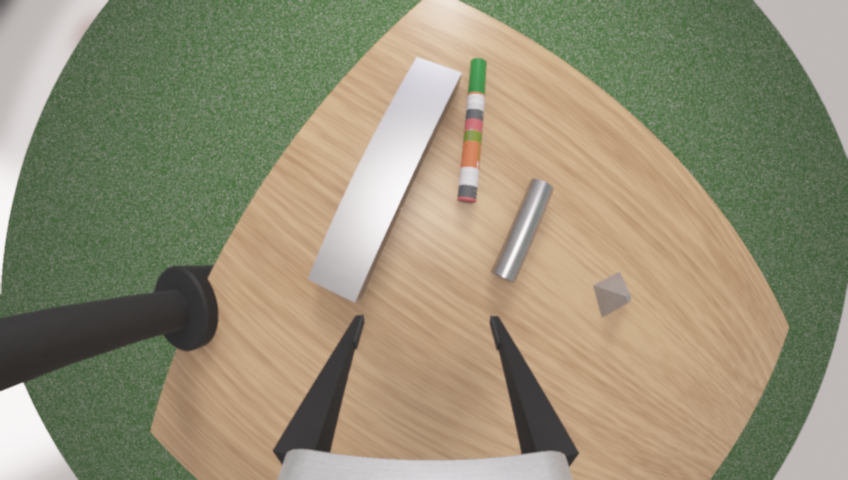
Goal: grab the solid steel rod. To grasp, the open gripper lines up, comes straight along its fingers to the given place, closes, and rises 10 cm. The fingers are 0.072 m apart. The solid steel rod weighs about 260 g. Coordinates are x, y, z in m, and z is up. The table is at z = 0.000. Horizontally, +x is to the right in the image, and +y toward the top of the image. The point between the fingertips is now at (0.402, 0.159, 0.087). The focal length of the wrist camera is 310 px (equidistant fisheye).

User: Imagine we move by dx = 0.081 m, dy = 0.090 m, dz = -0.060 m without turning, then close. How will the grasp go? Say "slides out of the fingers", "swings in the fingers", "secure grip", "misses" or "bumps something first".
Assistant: misses

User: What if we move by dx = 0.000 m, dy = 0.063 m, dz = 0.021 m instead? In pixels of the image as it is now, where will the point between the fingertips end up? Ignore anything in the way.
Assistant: (426, 202)

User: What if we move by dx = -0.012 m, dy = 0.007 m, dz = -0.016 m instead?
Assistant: (407, 304)
